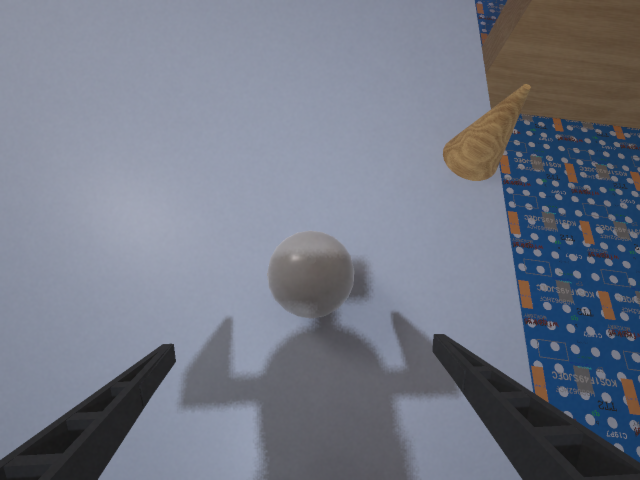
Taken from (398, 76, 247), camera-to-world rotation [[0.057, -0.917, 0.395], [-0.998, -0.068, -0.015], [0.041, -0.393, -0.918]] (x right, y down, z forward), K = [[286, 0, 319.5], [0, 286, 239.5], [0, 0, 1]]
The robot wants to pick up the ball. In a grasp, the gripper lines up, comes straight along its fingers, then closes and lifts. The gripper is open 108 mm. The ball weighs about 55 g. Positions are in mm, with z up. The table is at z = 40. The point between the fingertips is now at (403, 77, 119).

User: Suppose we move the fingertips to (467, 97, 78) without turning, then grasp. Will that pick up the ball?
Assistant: No

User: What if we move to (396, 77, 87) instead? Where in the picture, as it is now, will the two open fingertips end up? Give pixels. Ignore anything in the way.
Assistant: (198, 370) and (409, 361)

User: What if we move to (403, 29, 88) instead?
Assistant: (294, 360) and (497, 352)

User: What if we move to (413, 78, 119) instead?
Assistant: (179, 328) and (429, 320)

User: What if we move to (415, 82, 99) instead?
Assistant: (187, 328) and (404, 321)

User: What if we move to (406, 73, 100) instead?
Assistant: (203, 349) and (425, 341)

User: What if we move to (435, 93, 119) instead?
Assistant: (157, 275) and (392, 270)

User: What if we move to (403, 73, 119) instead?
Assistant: (184, 353) and (441, 343)

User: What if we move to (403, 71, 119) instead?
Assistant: (189, 353) and (445, 343)
